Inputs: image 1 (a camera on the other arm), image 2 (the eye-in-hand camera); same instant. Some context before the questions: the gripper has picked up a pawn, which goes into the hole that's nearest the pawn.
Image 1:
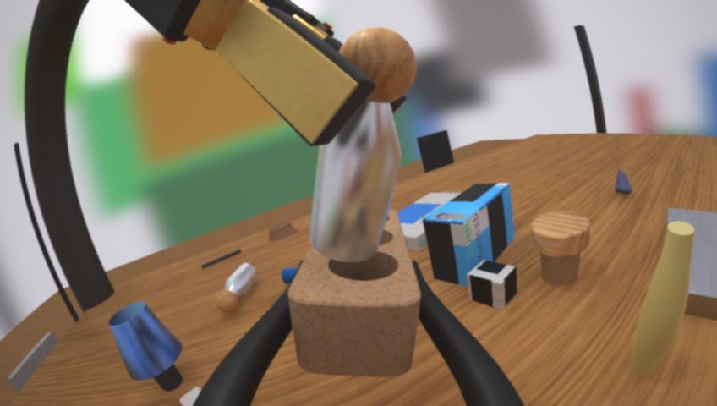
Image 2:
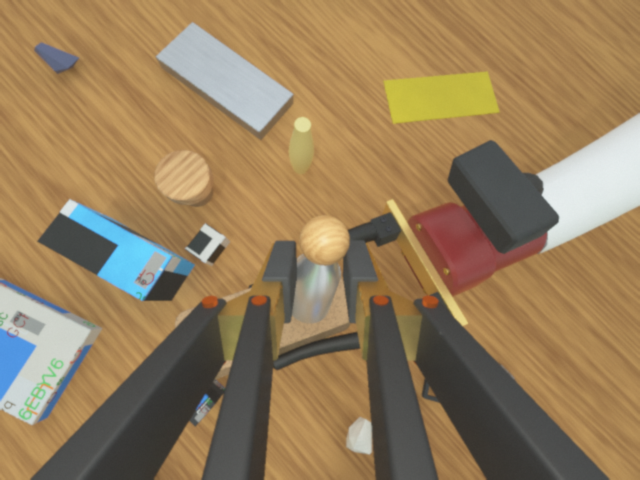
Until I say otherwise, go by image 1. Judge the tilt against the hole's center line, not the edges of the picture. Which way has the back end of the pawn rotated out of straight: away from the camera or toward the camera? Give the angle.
Toward the camera, 15°
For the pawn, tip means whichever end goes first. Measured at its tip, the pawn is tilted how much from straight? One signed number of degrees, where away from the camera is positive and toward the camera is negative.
+15°
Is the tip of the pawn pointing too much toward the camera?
No
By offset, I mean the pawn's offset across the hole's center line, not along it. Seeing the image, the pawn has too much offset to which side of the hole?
The left
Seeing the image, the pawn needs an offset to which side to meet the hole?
The right
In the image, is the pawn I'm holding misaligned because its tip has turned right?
No
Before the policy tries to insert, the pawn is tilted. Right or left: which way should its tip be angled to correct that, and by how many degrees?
Right, 10 degrees
